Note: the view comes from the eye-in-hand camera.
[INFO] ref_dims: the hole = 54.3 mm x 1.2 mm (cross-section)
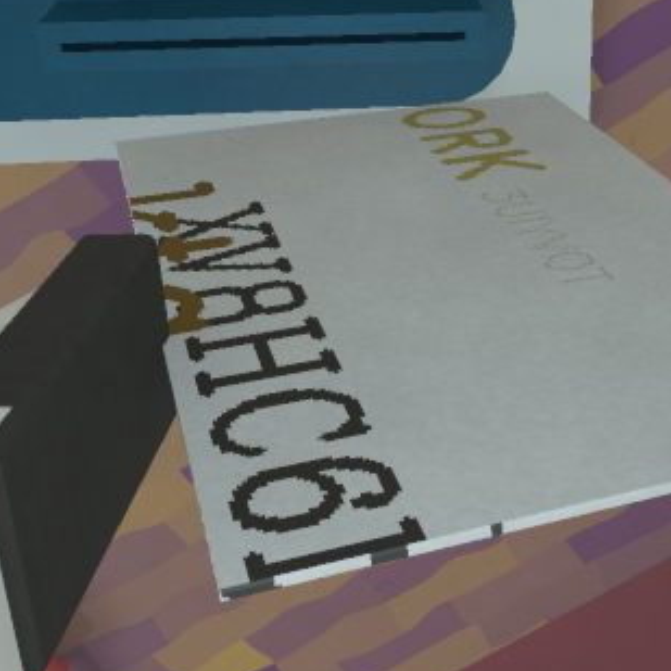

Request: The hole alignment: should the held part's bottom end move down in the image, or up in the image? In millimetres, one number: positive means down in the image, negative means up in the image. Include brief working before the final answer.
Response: Tip at (343, 117), hole at (268, 41)
Gap along the axis ≈ 22.1 mm
Pushed straight in, it lands at (342, 70)
Its miss has a component of 31.4 px down in the image
Scale that way ≈ 7.08 px/mm
Offset = 31.4 / 7.08 = 4.4 mm
=> -4.4
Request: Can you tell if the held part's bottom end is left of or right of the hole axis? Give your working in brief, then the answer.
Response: Tip at (343, 117), hole at (268, 41)
Gap along the axis ≈ 22.1 mm
Pushed straight in, it lands at (342, 70)
Its miss has a component of 71.9 px right
Scale that way ≈ 7.34 px/mm
Offset = 71.9 / 7.34 = 9.8 mm
=> right
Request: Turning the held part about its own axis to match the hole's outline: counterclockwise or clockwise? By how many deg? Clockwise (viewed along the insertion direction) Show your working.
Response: Across its tip, its midline runs from (127, 143) to (537, 95)
Matched to the hole, that would run from (127, 140) to (537, 97)
So it's rolled about 1° counterclockwise
=> clockwise, 1°
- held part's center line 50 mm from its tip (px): (470, 277)
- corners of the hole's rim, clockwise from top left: (68, 43), (458, 31), (458, 40), (70, 52)
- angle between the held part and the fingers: 21°
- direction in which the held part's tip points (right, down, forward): [-0.37, -0.37, 0.85]
